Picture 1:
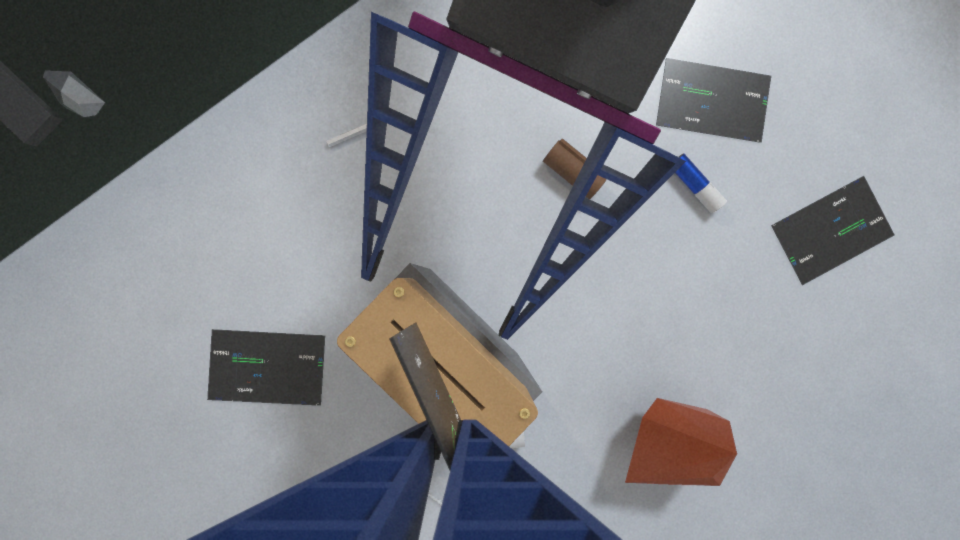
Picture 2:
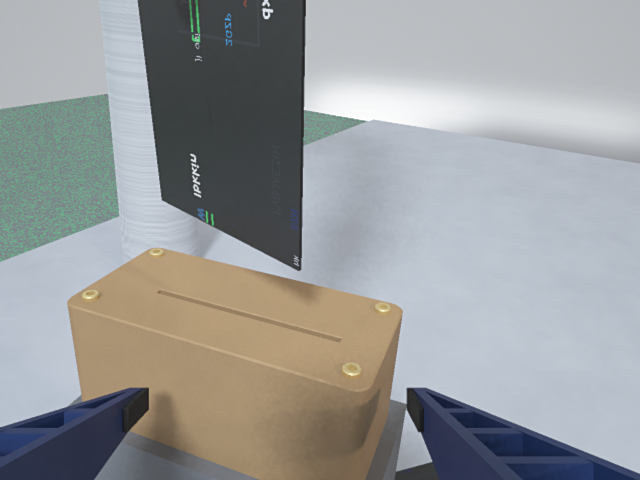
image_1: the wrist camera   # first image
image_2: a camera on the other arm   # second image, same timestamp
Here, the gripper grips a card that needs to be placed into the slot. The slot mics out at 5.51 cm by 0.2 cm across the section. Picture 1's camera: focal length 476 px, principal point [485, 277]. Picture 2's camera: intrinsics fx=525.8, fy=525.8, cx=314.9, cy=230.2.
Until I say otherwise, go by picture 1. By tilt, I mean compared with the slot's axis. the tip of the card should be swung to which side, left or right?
right

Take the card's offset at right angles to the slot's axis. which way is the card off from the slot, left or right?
right

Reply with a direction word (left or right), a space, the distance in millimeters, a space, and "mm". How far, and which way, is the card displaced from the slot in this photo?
right 4.3 mm

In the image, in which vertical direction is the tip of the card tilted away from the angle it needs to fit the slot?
Down

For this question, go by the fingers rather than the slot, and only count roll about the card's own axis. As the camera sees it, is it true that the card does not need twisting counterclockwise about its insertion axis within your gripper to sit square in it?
Yes

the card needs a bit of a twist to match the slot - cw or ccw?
ccw

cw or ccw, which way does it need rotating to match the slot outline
ccw

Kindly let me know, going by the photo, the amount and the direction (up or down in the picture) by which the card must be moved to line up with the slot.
Up, 4.0 mm

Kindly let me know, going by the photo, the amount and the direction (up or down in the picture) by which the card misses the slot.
Down, 4.0 mm

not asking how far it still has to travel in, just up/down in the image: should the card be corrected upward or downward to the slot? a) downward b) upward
b
